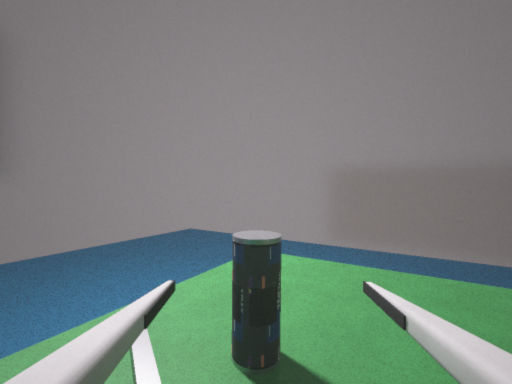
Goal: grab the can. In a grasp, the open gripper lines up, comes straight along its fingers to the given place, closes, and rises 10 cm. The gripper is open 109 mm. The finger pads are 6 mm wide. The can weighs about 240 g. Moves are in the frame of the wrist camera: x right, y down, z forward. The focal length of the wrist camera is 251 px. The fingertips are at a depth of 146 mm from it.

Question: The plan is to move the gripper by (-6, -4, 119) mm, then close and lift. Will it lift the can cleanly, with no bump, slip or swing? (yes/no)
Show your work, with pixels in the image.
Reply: Open fingertips: (205, 239) and (309, 240)
Their height above the table: 130 mm
Way in: clear.
The fingers overlap it by 19 mm from their tips.
Width at the pads: 49 mm
Once gripped, the pads press on it about 15° from head-on.
Weight: about 240 g
Center of mass: (256, 295)
The pads can hold that.
Answer: yes
